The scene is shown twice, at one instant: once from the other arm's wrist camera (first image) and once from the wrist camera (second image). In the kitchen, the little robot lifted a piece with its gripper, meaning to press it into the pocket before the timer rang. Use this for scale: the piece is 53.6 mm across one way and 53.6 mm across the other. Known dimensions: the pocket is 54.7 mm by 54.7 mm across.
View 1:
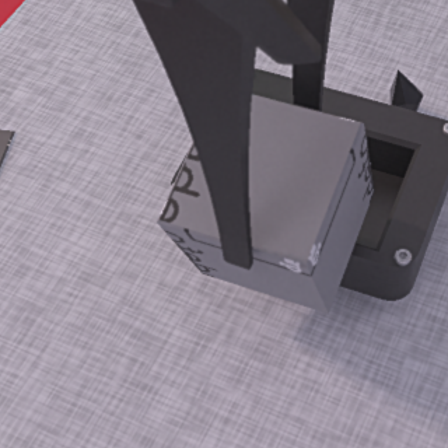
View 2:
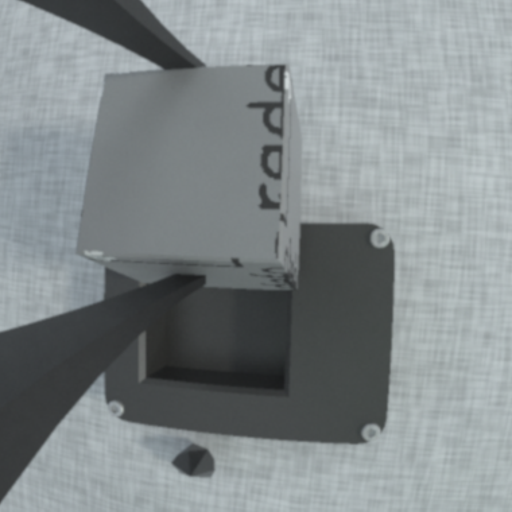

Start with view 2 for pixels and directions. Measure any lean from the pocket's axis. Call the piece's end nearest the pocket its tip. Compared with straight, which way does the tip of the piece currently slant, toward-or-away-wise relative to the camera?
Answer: Away from the camera
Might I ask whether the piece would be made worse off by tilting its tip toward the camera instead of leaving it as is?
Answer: No
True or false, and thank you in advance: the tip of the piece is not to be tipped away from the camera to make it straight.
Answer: True
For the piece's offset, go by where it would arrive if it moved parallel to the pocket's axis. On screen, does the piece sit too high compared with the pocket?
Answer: Yes
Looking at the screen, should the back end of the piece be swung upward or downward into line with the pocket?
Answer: downward
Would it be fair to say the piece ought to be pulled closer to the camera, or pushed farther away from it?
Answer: pushed
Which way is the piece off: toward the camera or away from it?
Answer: Toward the camera, 12.3 mm.
